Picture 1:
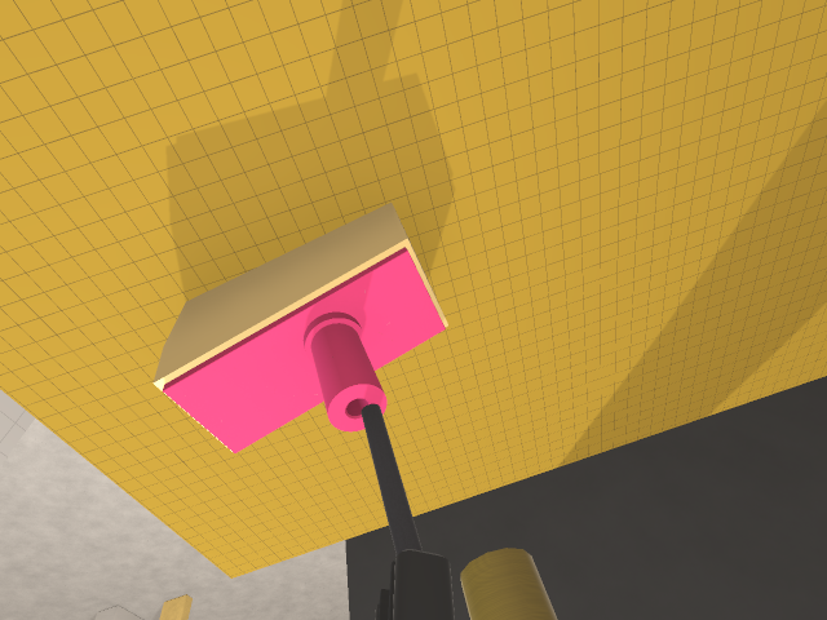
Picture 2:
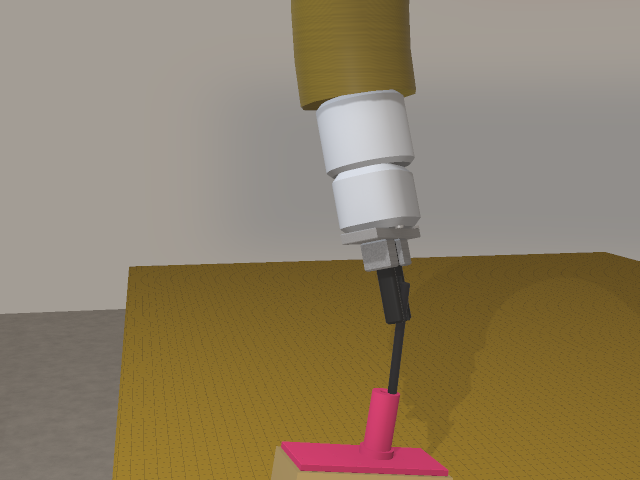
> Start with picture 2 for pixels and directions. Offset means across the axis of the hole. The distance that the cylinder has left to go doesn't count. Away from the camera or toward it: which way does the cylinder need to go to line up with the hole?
away

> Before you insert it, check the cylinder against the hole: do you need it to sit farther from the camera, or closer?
Farther

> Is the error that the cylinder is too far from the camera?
No

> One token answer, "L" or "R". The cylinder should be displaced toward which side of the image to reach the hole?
L

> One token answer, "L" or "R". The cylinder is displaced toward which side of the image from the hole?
R

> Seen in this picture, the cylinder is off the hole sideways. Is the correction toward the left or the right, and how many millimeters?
Toward the left, 3.5 mm

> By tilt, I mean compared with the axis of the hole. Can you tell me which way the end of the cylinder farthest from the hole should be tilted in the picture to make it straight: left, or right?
Right

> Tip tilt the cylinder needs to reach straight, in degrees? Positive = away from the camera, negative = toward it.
-8°

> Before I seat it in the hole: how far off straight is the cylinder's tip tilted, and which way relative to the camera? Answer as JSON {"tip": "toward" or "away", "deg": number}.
{"tip": "away", "deg": 8}

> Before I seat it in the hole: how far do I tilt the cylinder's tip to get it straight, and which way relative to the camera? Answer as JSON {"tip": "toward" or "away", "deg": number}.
{"tip": "toward", "deg": 8}
